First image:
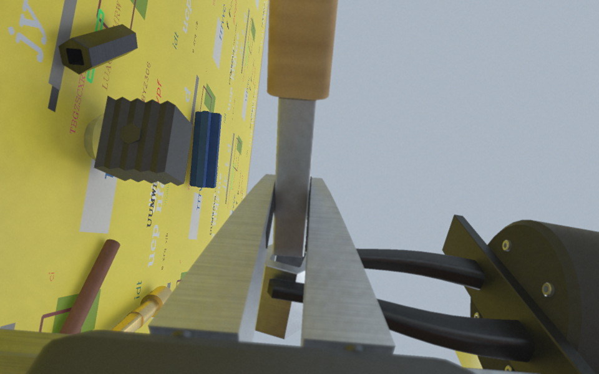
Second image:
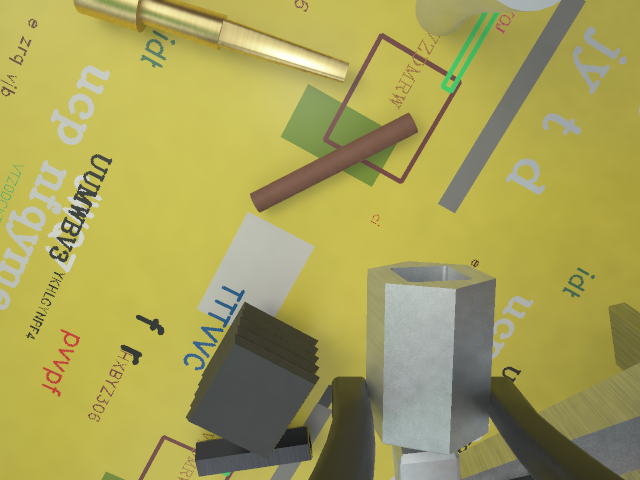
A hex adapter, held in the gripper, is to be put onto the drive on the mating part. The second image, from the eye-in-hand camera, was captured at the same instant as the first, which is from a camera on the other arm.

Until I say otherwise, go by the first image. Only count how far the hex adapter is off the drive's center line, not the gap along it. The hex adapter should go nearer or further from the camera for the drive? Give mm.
Further, 0.6 mm.
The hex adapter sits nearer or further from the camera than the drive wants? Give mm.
Nearer, 0.6 mm.
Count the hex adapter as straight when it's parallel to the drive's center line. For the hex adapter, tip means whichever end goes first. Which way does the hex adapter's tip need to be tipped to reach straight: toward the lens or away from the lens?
Toward the lens, by 7°.
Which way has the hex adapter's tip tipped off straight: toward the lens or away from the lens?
Away from the lens, by 7°.
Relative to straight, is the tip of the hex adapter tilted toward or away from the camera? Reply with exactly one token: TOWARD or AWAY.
AWAY
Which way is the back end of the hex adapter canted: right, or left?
It's canted left.
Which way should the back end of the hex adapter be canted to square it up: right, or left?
It should be canted right.
